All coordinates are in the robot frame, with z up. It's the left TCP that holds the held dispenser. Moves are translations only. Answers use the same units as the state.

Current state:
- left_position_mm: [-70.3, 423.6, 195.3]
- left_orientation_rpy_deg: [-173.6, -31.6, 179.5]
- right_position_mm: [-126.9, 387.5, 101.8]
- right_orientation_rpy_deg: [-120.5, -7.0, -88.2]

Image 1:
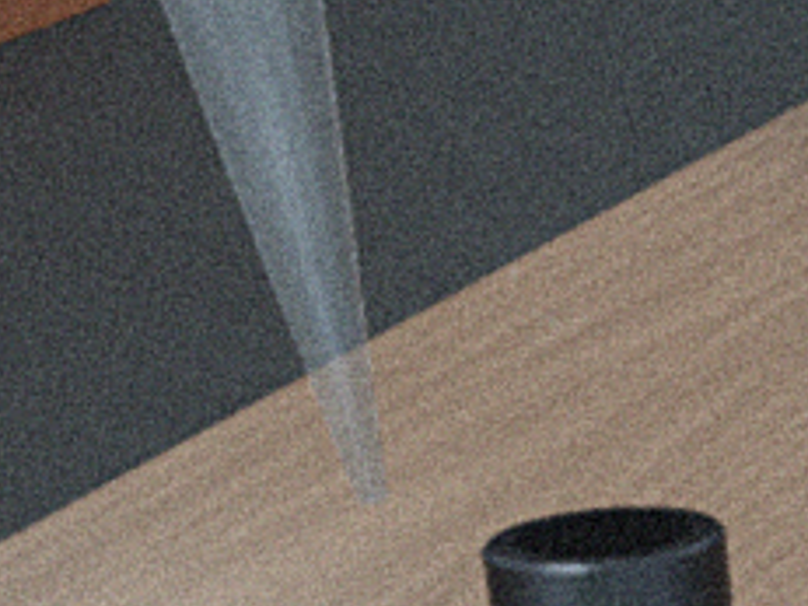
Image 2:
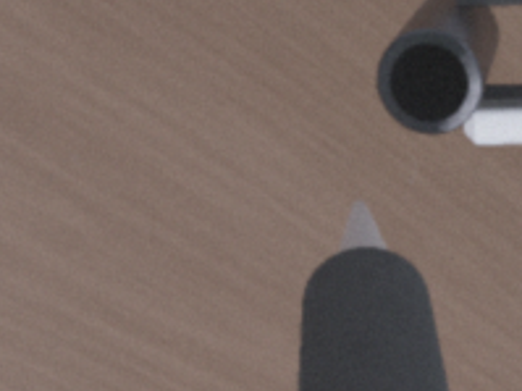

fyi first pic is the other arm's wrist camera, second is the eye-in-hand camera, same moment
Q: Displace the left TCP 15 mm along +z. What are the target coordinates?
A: [-70.3, 423.6, 210.3]
